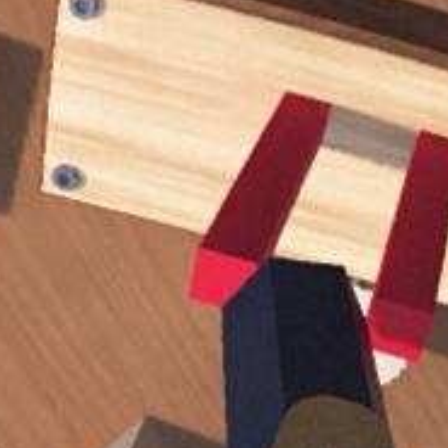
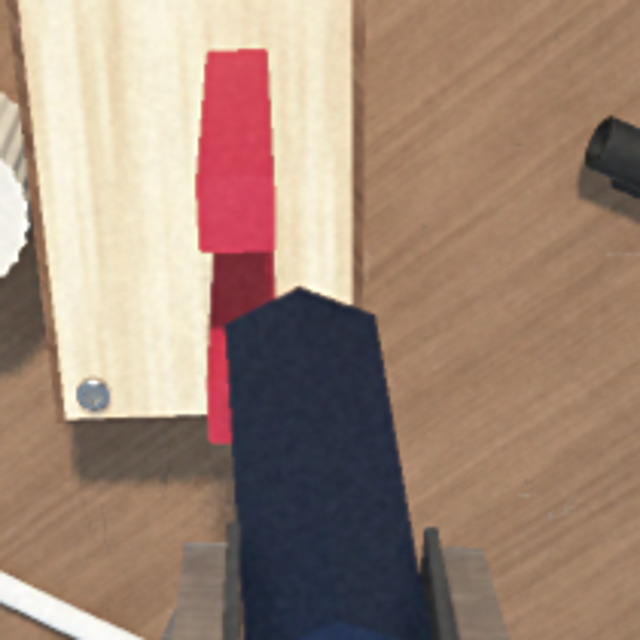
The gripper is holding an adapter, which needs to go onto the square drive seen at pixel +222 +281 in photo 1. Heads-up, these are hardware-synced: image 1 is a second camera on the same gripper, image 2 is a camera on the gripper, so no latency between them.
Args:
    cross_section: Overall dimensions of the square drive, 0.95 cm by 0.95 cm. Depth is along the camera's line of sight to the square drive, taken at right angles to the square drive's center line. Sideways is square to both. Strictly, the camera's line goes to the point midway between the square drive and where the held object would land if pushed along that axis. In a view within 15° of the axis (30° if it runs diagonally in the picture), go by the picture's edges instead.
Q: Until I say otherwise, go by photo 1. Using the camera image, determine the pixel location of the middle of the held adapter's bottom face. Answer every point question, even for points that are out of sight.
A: (294, 313)
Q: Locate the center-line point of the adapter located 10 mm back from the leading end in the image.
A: (300, 360)
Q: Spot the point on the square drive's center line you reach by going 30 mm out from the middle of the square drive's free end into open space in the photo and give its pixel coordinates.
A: (161, 414)
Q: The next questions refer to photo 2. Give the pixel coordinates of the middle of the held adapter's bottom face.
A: (300, 350)
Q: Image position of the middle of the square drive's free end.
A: (236, 215)
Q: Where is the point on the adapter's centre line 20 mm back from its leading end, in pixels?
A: (314, 475)
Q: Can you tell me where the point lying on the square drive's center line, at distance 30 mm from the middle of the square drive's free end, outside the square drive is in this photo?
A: (234, 321)
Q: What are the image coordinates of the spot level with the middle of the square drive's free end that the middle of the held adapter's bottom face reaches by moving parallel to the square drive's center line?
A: (296, 308)
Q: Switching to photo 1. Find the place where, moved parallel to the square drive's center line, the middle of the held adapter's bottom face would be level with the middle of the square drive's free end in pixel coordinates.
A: (312, 265)
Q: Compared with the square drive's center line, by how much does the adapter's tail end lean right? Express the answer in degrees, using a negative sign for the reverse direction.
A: 16
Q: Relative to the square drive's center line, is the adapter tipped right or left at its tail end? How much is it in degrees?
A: 16 degrees right
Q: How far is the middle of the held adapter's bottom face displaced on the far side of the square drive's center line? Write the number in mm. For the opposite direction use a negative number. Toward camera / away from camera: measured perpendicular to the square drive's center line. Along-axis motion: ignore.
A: -8.9
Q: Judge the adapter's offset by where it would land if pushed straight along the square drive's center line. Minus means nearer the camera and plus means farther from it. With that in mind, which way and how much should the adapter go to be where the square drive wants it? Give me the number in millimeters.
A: +8.9 mm
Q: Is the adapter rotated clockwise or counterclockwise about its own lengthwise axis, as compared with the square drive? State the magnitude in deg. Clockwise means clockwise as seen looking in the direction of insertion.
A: 1 degree counterclockwise
